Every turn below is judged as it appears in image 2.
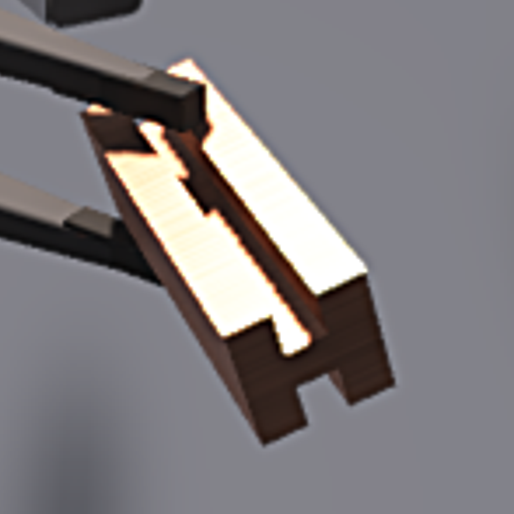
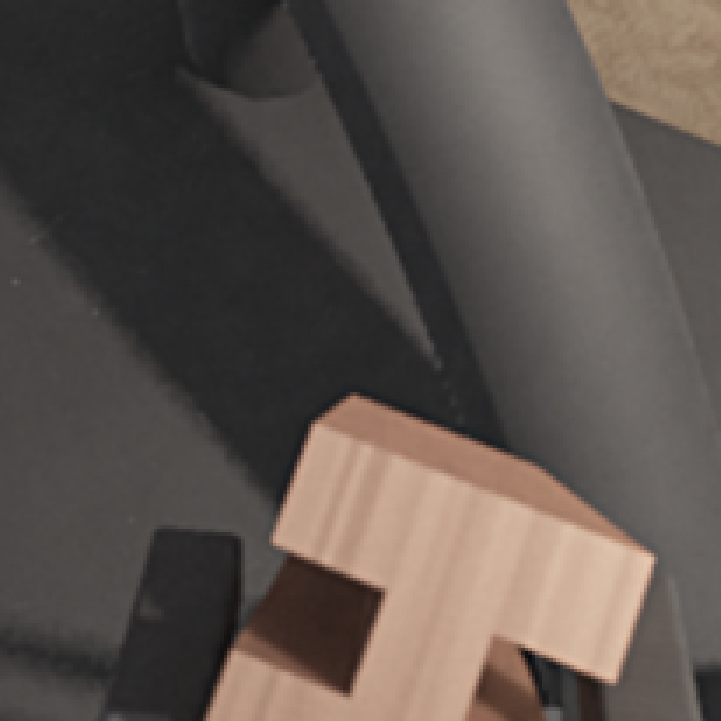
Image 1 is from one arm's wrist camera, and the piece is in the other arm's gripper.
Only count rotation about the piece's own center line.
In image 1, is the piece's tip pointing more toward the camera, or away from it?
Toward

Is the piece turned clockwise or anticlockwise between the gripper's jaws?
Clockwise
